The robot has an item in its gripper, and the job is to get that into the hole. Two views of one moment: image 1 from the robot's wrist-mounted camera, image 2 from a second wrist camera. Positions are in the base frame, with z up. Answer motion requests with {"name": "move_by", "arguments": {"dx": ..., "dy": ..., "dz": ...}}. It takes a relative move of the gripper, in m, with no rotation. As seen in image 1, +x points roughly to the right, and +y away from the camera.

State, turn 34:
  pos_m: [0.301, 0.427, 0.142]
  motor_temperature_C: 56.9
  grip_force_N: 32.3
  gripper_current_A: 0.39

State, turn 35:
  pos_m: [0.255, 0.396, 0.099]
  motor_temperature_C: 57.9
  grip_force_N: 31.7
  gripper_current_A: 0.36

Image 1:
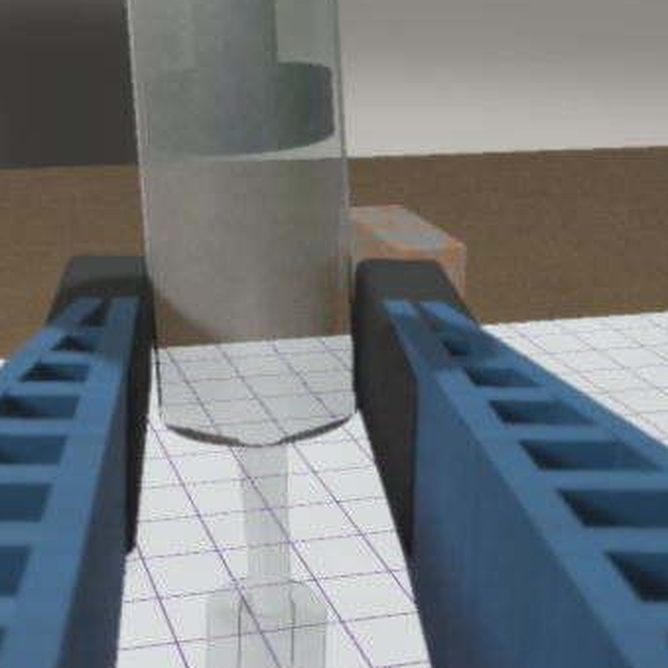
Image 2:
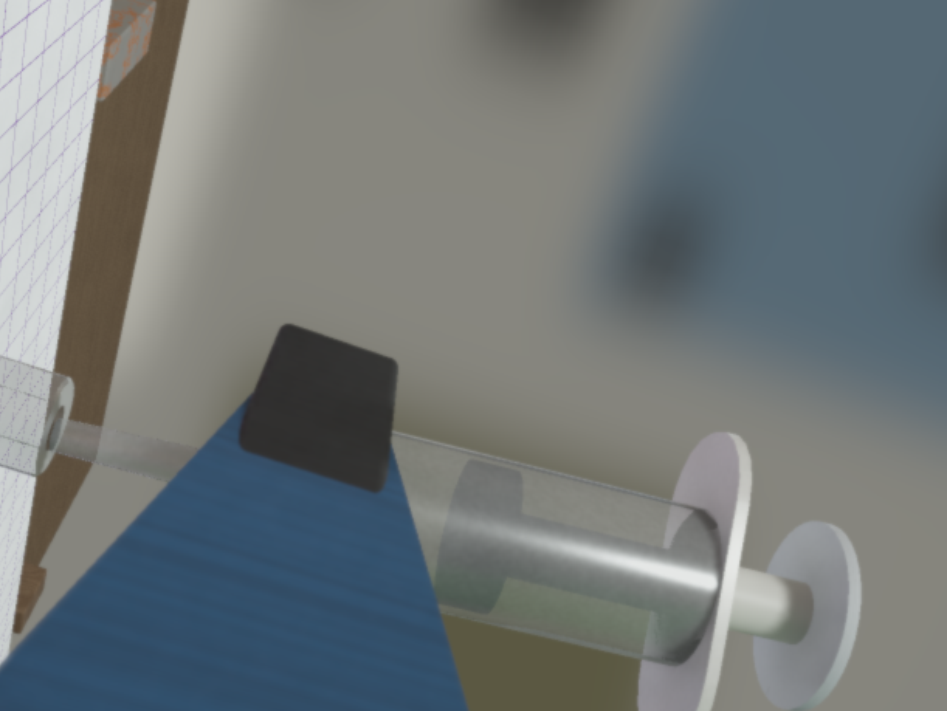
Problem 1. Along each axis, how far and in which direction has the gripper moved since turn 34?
[-0.046, -0.031, -0.043]
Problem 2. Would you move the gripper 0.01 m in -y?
{"name": "move_by", "arguments": {"dx": 0.000, "dy": -0.010, "dz": 0.000}}
